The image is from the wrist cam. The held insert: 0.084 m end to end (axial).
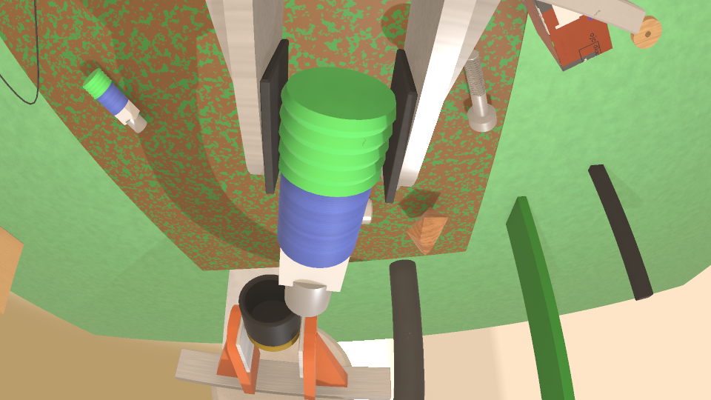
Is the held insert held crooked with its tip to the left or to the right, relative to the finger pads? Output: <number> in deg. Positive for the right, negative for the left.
-4
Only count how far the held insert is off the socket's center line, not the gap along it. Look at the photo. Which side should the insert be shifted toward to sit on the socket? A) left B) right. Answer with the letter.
A
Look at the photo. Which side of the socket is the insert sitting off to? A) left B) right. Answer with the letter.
B
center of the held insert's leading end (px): (306, 298)
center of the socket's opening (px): (269, 299)
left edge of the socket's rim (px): (244, 300)
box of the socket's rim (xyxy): [244, 278, 294, 321]
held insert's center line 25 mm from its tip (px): (313, 258)
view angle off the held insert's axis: 32°
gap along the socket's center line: 2.3 mm
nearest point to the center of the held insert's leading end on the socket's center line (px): (268, 295)
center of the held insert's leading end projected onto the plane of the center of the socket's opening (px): (306, 301)
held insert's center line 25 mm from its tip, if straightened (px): (307, 257)
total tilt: 4°
